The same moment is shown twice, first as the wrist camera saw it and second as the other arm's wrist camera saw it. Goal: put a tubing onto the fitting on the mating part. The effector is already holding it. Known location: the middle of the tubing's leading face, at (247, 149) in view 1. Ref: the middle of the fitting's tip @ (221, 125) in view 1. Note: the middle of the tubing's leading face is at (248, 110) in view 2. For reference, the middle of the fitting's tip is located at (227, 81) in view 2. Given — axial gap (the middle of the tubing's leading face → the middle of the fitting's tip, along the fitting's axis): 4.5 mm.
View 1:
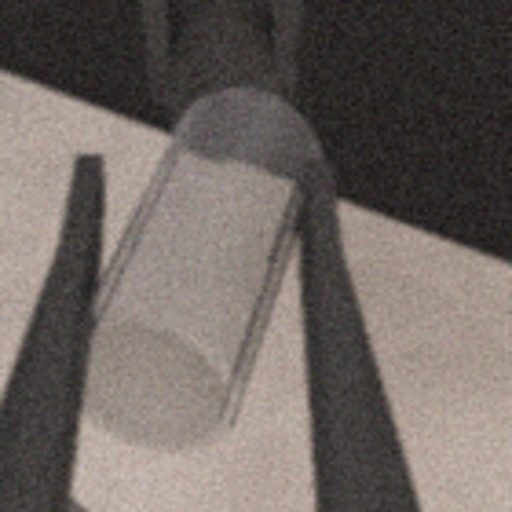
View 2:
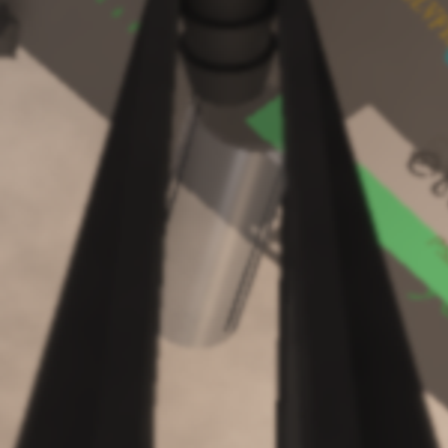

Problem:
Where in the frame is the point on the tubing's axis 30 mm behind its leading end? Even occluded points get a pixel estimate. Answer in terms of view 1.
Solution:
(167, 346)

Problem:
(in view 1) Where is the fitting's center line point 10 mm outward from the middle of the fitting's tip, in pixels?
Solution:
(221, 181)

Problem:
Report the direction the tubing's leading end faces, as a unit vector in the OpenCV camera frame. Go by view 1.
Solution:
[0.26, -0.55, 0.79]

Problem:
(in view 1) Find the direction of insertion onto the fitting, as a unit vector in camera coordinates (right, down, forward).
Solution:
[0.03, -0.57, 0.82]

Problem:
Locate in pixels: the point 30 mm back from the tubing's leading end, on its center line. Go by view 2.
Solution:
(196, 280)

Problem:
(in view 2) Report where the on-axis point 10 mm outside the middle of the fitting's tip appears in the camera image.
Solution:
(227, 145)

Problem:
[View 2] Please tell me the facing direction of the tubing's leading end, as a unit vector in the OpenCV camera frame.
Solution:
[0.22, -0.84, -0.49]

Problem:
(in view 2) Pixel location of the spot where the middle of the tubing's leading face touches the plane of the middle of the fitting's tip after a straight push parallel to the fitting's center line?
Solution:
(248, 81)

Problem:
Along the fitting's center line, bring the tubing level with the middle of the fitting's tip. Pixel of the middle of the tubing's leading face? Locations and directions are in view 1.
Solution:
(247, 125)

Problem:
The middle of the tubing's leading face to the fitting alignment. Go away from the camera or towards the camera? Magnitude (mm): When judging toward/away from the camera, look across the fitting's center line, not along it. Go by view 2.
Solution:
Towards, 0.1 mm

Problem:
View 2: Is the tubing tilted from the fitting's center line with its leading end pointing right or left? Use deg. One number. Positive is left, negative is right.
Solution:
-13

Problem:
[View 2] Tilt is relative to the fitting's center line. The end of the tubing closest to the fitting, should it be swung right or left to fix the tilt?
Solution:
It should be swung left.
